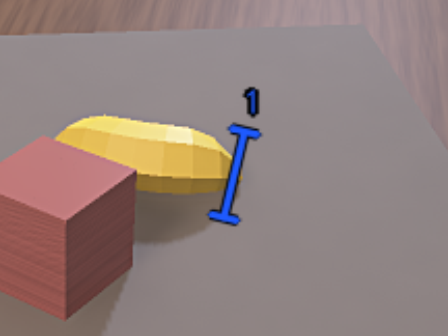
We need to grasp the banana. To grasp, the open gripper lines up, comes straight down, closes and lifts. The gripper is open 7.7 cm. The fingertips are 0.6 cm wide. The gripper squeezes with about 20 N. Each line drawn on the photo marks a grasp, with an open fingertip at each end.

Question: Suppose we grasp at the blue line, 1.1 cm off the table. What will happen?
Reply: A finger catches its edge, and pushes it aside.
